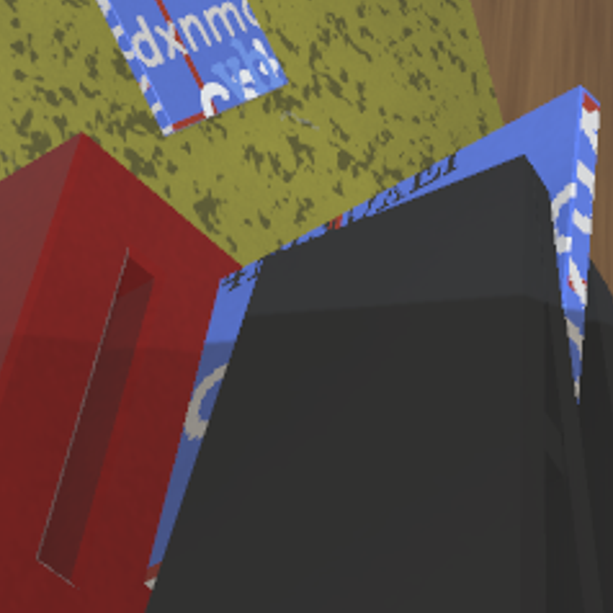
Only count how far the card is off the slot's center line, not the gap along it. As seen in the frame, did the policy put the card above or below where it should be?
Below
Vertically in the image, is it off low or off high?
Low
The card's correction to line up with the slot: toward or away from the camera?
Toward
